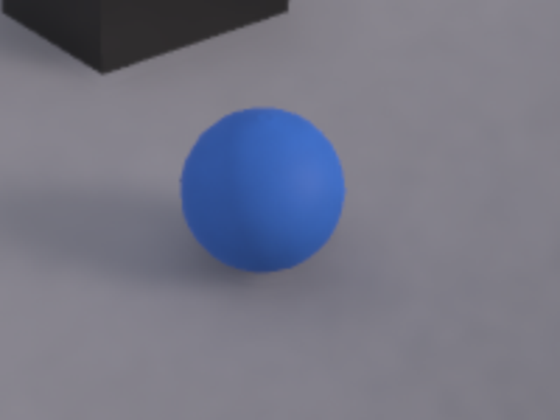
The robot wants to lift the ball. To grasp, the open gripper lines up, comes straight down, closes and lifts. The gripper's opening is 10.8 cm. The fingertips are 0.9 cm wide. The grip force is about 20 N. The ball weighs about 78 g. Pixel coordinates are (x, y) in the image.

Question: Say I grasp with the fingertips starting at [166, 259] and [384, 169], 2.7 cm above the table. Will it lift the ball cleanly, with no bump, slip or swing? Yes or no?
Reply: Yes
